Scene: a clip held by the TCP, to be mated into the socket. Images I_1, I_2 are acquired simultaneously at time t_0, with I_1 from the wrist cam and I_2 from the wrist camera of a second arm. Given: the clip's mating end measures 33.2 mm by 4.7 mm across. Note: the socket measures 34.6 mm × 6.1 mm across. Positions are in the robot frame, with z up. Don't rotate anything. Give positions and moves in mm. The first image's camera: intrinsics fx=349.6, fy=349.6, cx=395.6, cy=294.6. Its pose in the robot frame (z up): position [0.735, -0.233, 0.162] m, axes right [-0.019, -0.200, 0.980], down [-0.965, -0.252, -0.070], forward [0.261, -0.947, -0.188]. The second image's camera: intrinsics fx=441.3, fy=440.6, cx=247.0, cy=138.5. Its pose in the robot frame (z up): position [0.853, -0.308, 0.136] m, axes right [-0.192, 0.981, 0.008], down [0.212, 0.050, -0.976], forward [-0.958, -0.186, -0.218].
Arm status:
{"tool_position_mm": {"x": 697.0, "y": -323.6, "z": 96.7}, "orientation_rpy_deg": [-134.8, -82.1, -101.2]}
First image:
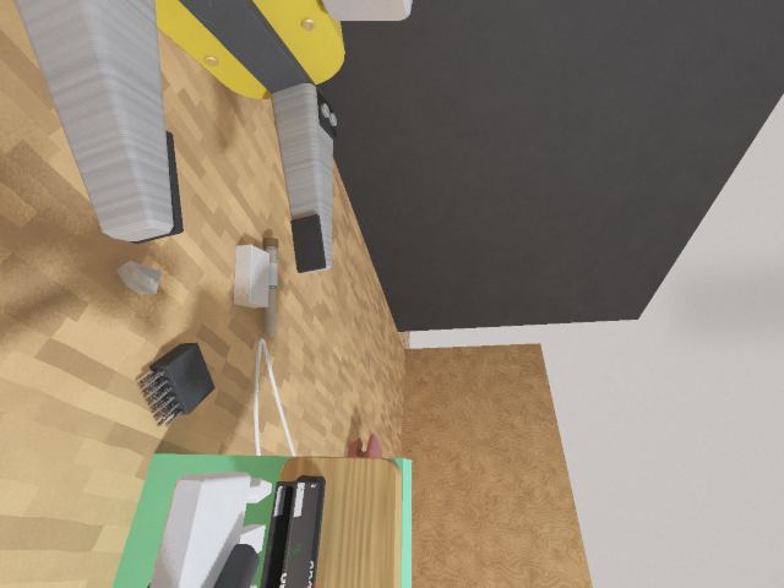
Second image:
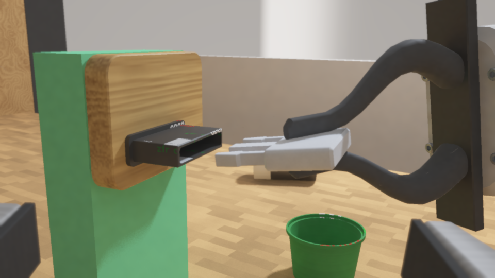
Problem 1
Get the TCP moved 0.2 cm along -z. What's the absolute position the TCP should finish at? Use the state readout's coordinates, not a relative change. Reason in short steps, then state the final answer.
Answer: Now at {"x": 697.0, "y": -323.6, "z": 96.7}
Move by {"x": 0.0, "y": 0.0, "z": -2.0}
x: 697.0 + 0.0 = 697.0
y: -323.6 + 0.0 = -323.6
z: 96.7 - 2.0 = 94.7
Answer: {"x": 697.0, "y": -323.6, "z": 94.7}
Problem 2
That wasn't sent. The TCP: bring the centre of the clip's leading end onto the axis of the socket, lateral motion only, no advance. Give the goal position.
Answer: {"x": 693.4, "y": -322.8, "z": 96.3}
